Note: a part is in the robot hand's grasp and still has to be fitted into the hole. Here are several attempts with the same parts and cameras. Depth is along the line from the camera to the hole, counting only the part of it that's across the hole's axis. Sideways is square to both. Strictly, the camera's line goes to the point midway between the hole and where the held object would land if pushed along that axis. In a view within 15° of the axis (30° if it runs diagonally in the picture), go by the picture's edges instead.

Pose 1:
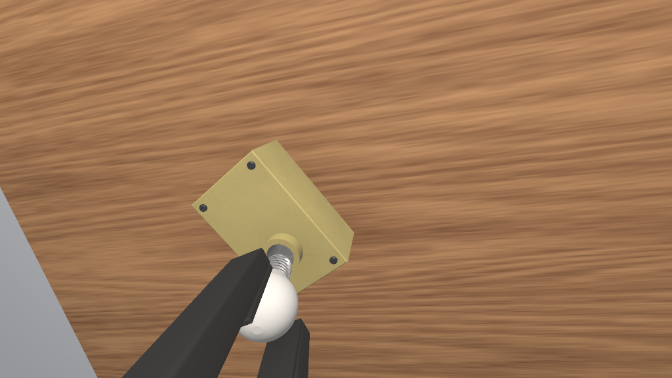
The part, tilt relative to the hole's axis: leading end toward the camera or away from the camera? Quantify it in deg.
Away, 5°

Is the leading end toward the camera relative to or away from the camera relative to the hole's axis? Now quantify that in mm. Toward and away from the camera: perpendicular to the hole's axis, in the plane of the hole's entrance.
Away, 1.0 mm
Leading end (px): [279, 265]
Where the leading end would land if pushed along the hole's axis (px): [282, 260]
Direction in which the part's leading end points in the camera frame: [0.00, -0.29, 0.96]

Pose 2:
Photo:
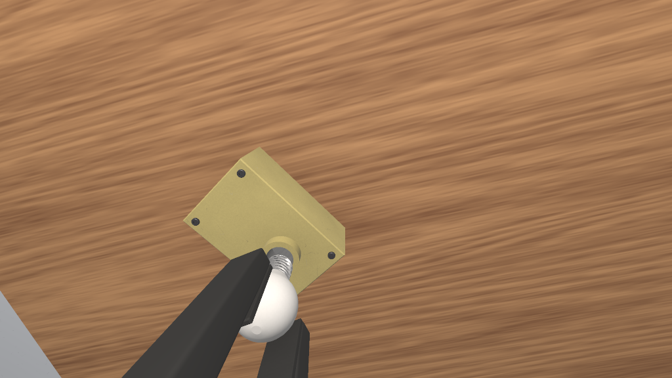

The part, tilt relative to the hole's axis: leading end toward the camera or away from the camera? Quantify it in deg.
Away, 1°

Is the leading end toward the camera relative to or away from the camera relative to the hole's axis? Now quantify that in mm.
Toward, 1.6 mm
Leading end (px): [279, 265]
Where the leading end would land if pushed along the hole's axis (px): [282, 257]
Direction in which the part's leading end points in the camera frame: [0.01, -0.29, 0.96]
